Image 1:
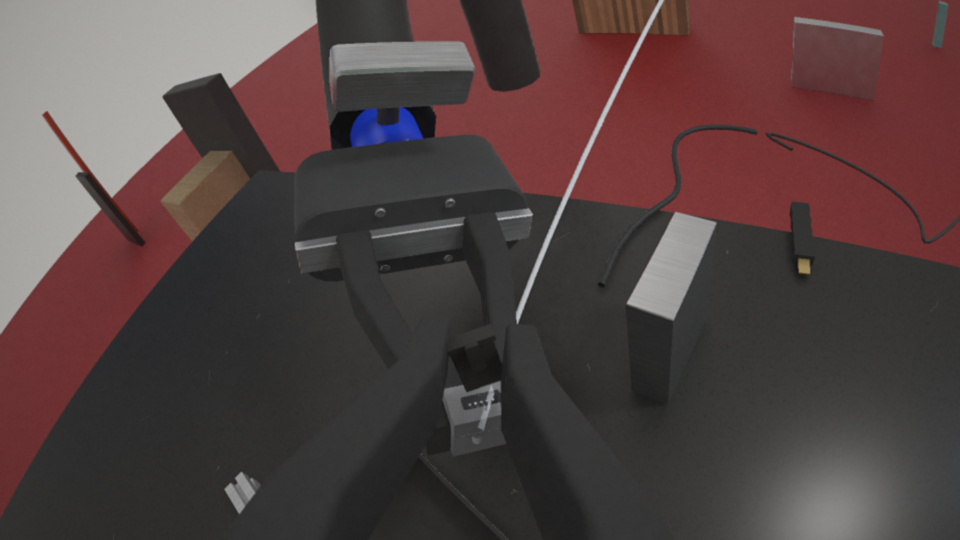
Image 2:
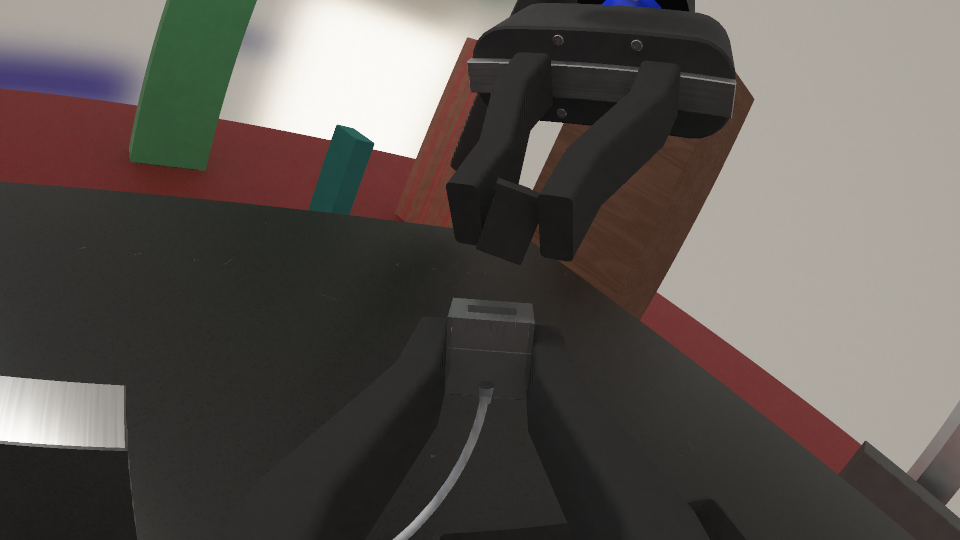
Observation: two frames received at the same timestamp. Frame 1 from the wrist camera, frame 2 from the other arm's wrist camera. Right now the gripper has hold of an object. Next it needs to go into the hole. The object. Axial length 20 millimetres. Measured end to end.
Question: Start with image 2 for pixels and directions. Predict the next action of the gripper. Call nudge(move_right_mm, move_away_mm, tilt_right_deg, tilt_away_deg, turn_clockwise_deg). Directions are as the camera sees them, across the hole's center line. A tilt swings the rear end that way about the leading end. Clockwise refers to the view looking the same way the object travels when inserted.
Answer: nudge(-0.7, -2.6, -15, 11, -3)

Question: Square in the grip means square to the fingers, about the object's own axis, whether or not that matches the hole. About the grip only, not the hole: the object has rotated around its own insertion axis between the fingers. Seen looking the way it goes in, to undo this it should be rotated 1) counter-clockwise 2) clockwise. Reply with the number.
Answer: 2

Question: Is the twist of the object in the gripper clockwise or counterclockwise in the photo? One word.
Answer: counterclockwise
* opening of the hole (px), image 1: (481, 399)
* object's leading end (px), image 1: (485, 381)
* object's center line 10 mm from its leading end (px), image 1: (476, 360)
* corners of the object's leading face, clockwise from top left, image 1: (463, 382), (503, 368), (506, 379), (466, 393)
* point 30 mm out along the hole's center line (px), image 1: (488, 344)
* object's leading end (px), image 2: (498, 254)
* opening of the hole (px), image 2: (491, 310)
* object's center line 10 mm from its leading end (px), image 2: (511, 222)
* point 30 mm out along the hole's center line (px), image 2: (499, 202)
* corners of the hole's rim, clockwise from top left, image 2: (467, 304), (516, 308), (516, 315), (466, 311)
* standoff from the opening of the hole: 15.3 mm
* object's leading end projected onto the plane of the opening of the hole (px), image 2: (494, 306)
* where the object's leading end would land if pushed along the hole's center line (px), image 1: (481, 406)
